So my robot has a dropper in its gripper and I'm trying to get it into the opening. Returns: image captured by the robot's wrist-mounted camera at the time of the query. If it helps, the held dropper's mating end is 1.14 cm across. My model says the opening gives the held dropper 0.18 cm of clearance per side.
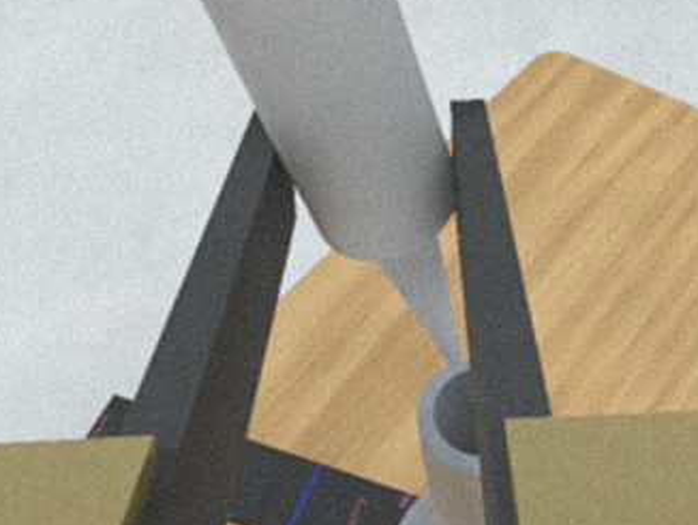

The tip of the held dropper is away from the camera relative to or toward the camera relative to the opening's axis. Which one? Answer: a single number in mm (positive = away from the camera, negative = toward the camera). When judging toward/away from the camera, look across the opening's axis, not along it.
6.8

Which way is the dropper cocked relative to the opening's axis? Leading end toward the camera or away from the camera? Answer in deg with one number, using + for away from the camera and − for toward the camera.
5

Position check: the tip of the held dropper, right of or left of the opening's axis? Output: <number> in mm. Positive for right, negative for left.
-3.4

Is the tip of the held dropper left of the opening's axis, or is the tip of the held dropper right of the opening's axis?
Left

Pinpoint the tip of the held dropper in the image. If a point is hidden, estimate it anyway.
[454, 359]

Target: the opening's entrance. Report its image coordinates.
[481, 410]

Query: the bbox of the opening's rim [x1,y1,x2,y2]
[433, 368, 530, 456]

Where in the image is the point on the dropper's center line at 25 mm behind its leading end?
[416, 269]

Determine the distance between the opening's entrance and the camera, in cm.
17.8 cm

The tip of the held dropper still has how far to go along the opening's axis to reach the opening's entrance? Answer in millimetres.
3.9 mm

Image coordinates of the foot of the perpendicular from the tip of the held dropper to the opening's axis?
[480, 396]

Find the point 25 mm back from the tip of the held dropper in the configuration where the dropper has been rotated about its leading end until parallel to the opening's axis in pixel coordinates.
[443, 253]

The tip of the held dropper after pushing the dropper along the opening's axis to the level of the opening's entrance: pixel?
[456, 373]
